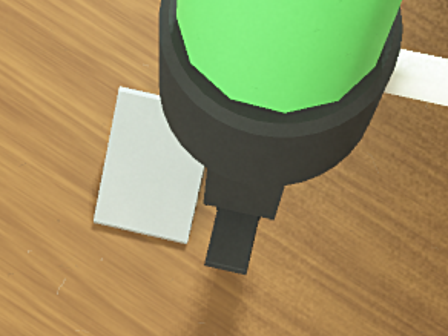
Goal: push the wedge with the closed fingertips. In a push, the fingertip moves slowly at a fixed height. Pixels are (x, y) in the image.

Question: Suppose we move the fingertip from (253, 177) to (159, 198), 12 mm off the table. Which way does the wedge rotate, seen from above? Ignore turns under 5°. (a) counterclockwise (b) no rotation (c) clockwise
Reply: c

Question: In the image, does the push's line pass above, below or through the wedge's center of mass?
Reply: Below it

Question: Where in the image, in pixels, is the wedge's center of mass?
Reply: (157, 155)
